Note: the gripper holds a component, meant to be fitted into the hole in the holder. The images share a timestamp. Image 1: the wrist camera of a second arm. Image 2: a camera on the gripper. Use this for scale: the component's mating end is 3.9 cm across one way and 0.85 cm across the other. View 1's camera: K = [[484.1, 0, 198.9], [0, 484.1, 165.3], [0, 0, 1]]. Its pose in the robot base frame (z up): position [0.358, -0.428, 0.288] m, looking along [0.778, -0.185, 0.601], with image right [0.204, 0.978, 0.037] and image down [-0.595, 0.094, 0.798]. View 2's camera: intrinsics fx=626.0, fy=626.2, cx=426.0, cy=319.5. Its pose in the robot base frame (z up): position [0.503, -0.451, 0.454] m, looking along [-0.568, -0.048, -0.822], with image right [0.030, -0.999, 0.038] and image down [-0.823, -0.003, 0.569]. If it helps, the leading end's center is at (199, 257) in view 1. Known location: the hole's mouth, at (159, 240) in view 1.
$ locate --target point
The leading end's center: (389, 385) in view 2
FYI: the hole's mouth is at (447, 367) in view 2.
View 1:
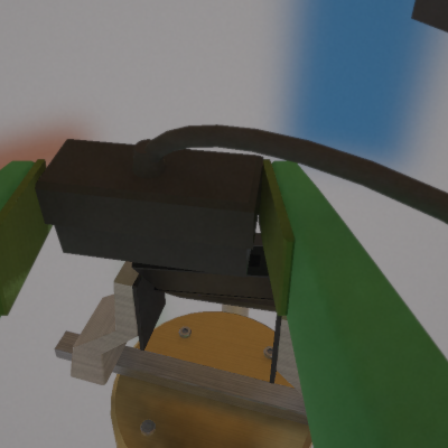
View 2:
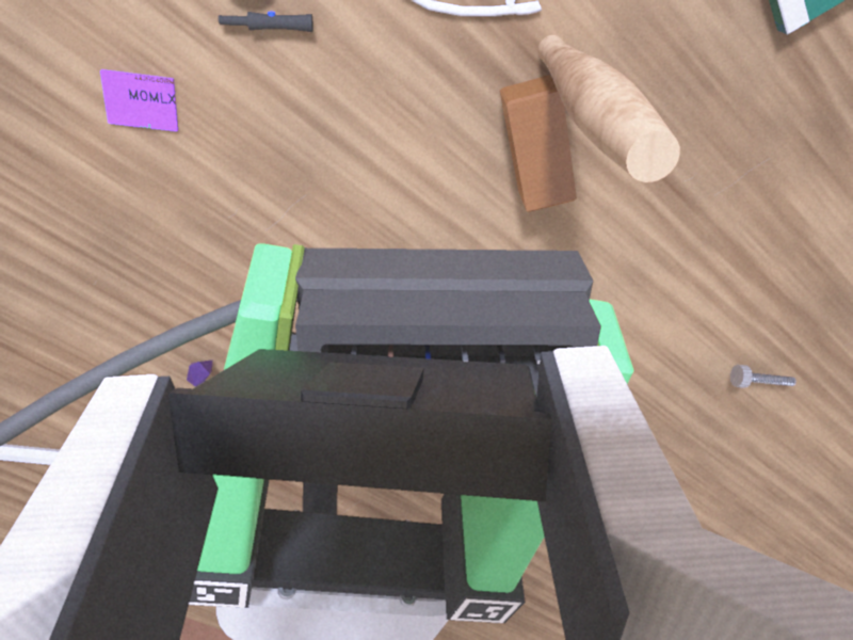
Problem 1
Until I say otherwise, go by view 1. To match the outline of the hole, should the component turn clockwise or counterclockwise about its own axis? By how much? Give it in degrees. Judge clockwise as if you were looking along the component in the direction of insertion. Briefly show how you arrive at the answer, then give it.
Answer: Across its leading end, its midline runs from (196, 272) to (201, 242)
Matched to the hole, that would run from (196, 272) to (201, 242)
So it's rolled about 0°
Answer: 0°
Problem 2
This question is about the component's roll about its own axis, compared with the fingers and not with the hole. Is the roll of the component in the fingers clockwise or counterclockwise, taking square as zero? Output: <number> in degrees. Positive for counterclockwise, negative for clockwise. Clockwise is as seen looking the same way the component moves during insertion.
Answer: -6
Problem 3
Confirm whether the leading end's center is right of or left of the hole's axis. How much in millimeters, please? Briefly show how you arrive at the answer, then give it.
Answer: Leading end at (199, 257), hole at (159, 240)
Gap along the axis ≈ 9.3 mm
Pushed straight in, it lands at (197, 233)
Its miss has a component of 38.1 px right
Scale that way ≈ 3.89 px/mm
Offset = 38.1 / 3.89 = 9.8 mm
Answer: 9.8 mm right
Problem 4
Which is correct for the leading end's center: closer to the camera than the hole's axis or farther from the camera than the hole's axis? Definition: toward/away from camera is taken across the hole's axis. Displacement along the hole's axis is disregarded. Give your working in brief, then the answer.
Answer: View 1: leading end at (199, 257), hole at (159, 240)
View 2: leading end at (389, 385), hole at (447, 367)
Let g be the gap along the axis, d the offset away from view 1's camera, and s the offset to the right in view 1
s ≈ 9.8 mm
In view 1 it looks 6.1 mm out along the axis: 0.69 g - 0.73 d + 0.04 s = 6.1
In view 2 it looks -8.4 mm across the axis (right is positive): 0.43 d - 0.9 s = -8.4
Solving: g = 9.3 mm, d = 1.0 mm
Answer: Farther
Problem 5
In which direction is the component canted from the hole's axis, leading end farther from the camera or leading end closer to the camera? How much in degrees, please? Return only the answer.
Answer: 19° closer
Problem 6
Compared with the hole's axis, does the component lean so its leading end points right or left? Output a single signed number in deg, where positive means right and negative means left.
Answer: -15
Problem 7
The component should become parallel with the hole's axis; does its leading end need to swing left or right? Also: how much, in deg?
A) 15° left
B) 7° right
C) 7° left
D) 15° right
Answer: D
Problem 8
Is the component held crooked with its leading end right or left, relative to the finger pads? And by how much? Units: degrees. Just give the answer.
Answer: 7° left
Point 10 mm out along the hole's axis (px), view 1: (163, 266)
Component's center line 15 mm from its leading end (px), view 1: (212, 274)
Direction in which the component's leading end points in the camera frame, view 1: [-0.26, -0.49, -0.83]
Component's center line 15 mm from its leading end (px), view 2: (369, 420)
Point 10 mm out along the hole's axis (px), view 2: (452, 409)
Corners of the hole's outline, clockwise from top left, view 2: (320, 343), (575, 344), (566, 389), (323, 389)
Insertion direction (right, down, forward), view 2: [-0.03, -0.54, 0.84]
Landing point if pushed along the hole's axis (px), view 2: (390, 347)
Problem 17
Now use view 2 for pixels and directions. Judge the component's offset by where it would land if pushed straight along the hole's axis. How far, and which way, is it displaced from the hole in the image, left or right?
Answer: 8.8 mm left
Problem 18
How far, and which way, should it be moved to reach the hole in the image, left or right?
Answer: 8.8 mm right
